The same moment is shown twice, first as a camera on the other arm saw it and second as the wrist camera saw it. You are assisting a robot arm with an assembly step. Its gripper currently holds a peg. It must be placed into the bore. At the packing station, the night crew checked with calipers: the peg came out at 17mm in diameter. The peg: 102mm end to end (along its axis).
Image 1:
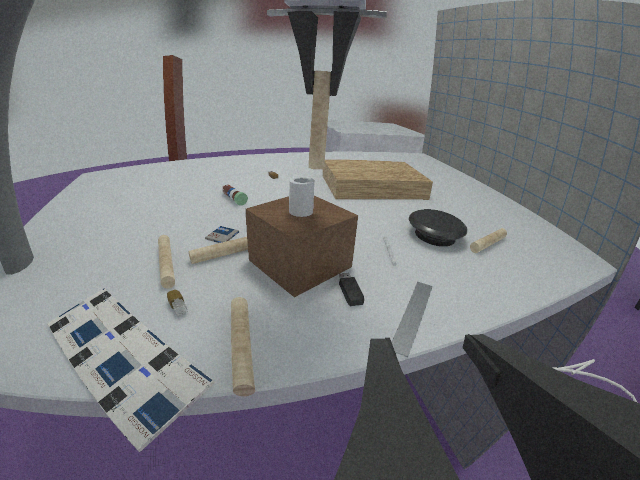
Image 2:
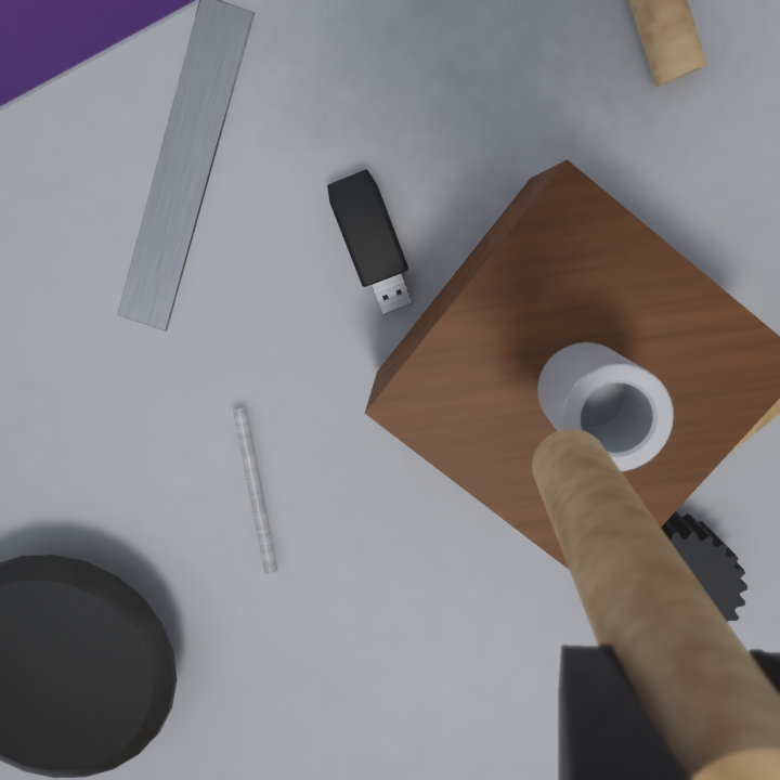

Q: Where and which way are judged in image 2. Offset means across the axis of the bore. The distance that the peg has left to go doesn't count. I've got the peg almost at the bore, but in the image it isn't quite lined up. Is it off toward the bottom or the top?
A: bottom
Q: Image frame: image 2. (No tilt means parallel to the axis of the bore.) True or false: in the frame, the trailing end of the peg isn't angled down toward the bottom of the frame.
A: False
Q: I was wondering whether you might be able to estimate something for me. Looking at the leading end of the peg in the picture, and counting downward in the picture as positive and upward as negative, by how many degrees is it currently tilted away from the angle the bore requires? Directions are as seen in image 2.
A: -3°
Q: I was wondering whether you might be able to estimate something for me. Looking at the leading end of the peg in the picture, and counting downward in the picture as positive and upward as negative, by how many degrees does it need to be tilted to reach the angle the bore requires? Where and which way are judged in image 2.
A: +3°
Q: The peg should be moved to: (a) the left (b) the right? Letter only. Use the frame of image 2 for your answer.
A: b
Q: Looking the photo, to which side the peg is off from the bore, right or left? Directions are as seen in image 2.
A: Left
